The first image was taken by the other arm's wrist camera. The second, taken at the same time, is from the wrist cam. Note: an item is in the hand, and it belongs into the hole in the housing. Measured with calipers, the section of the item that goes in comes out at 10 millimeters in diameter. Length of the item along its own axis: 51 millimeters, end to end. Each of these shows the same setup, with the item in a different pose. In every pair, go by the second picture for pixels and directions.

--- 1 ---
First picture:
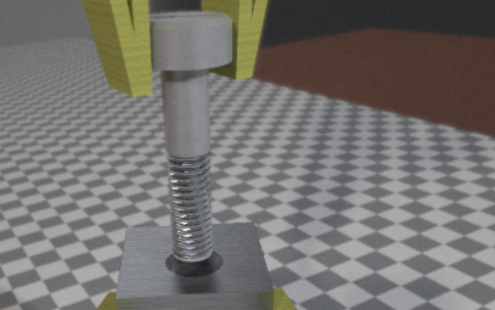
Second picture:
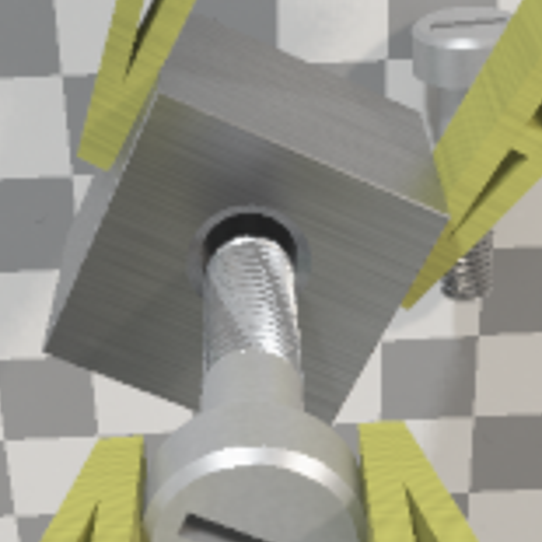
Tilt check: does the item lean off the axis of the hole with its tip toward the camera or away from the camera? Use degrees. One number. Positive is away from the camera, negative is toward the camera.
0

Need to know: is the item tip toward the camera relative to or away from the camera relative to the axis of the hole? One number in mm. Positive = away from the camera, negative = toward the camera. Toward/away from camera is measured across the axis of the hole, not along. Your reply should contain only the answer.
0.4

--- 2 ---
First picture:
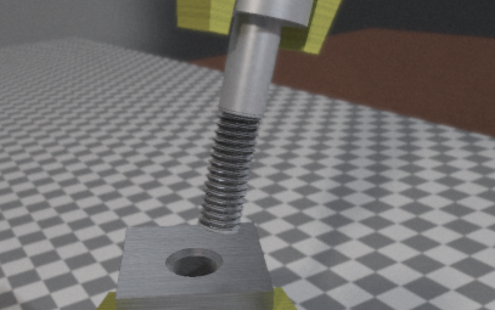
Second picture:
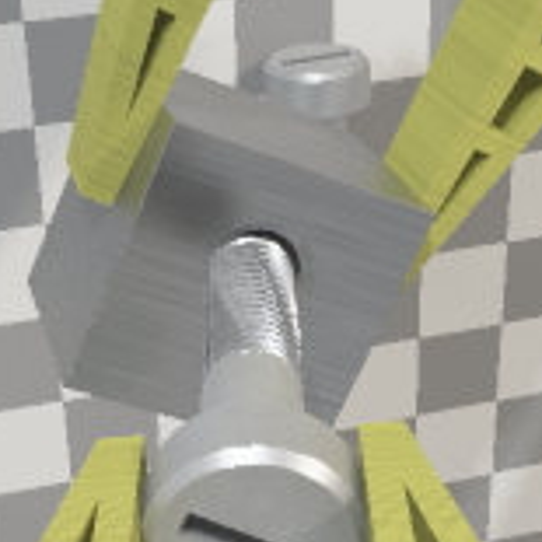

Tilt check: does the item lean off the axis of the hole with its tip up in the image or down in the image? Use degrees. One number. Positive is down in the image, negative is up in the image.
-3

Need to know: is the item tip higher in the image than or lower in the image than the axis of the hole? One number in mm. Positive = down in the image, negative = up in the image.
-5.0

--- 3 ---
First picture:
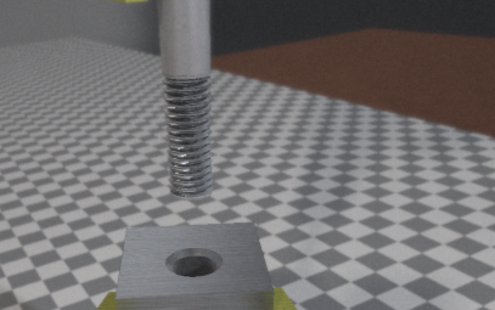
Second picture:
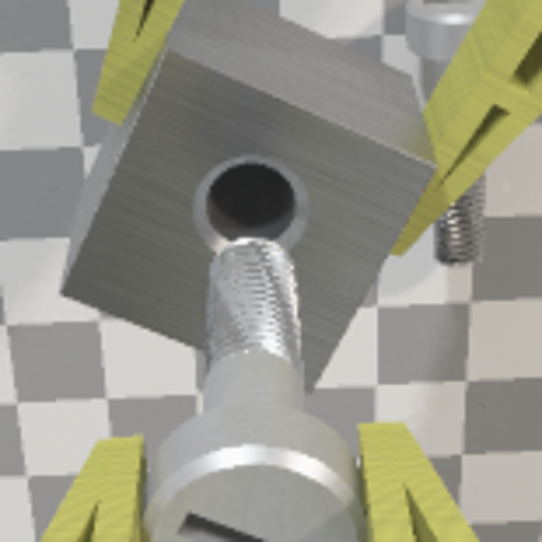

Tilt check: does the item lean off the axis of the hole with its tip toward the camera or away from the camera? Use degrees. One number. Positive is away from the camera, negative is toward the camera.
0

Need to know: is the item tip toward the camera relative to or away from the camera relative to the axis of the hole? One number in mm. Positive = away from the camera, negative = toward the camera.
0.1

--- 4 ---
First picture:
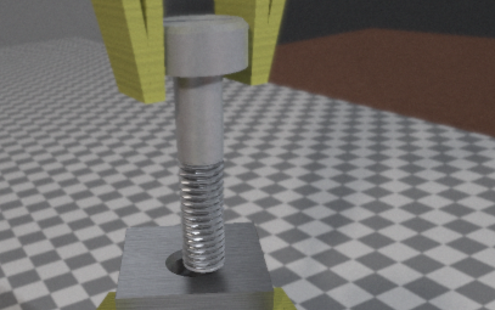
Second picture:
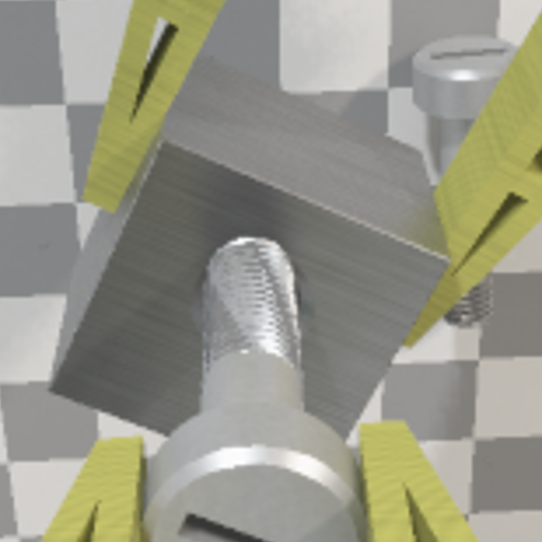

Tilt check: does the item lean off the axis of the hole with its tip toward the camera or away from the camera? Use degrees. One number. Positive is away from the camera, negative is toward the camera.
0

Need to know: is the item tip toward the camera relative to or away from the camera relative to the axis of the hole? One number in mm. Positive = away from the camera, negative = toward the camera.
-4.7

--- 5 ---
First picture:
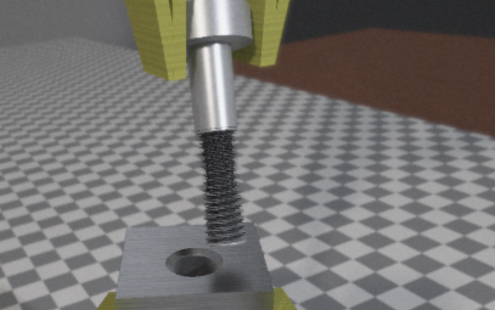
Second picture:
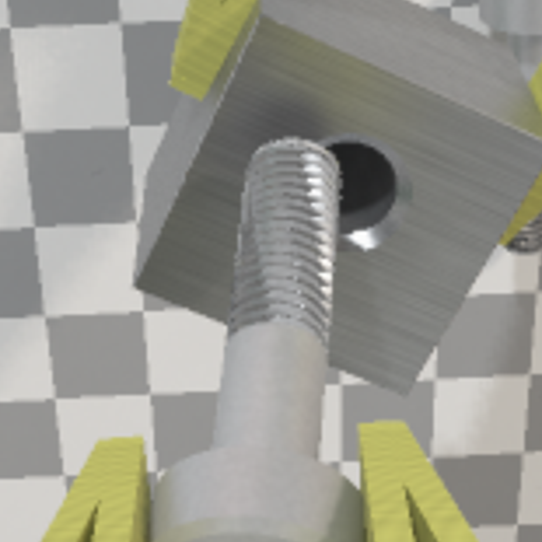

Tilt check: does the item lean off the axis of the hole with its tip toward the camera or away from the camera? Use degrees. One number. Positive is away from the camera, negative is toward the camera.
-19

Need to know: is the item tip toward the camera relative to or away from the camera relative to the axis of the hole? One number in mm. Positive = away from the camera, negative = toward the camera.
-5.8
